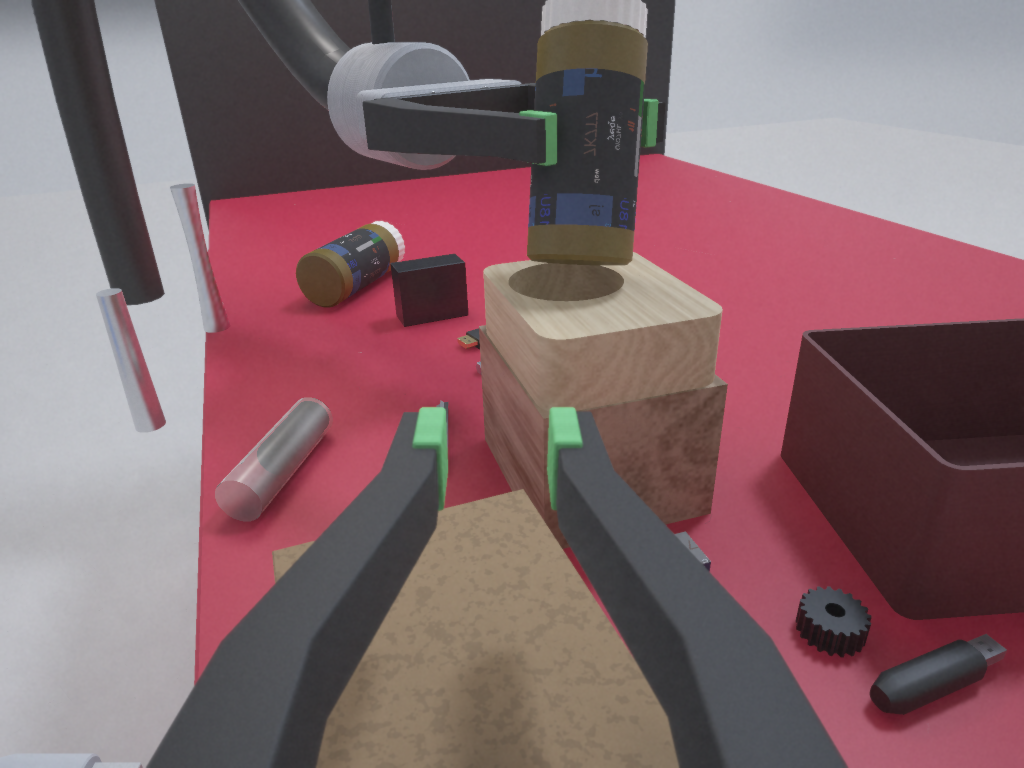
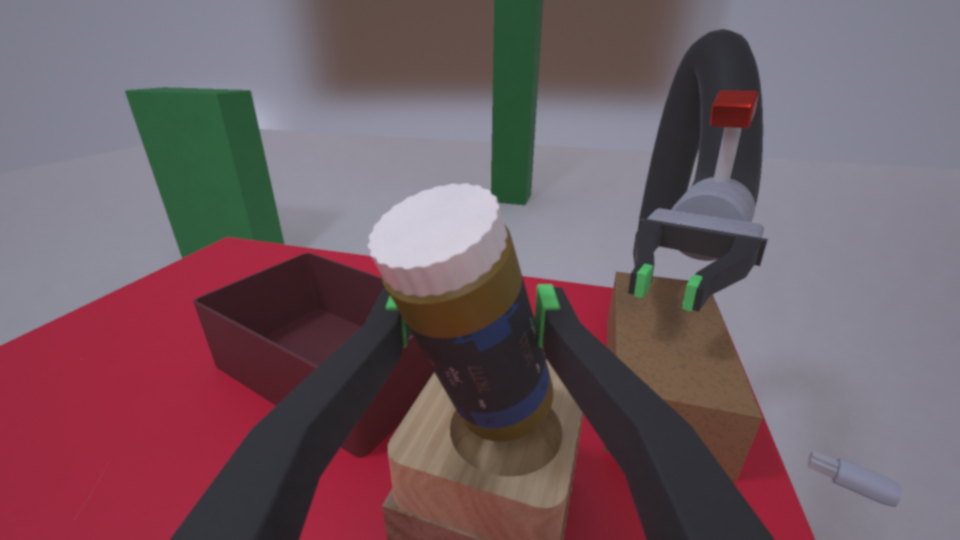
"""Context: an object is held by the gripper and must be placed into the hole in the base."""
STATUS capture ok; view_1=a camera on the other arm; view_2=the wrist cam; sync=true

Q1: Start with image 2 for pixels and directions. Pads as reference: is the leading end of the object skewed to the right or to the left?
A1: right
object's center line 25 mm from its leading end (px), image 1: [582, 206]
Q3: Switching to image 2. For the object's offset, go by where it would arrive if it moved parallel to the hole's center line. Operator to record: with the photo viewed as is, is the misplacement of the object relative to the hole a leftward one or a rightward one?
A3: Leftward
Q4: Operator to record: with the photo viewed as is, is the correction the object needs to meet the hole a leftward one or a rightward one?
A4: Rightward
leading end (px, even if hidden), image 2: [505, 396]
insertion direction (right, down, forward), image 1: [0.03, 0.88, 0.47]
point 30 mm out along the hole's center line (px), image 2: [508, 378]
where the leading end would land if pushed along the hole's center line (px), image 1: [578, 285]
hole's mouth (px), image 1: [565, 280]
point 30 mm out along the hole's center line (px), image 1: [566, 216]
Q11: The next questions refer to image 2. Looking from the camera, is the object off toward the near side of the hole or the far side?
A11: Far side
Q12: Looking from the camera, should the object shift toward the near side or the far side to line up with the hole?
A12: Near side
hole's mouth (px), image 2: [505, 427]
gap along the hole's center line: 11 mm
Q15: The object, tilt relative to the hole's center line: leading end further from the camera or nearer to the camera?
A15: further
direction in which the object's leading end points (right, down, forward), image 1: [-0.05, 0.99, 0.13]
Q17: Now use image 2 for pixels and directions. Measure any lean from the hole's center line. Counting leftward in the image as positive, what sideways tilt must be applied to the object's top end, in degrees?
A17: -14°
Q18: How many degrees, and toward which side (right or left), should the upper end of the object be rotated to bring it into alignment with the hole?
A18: 14° to the right
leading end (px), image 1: [578, 262]
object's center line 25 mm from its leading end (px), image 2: [493, 367]
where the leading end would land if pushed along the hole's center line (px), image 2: [504, 412]
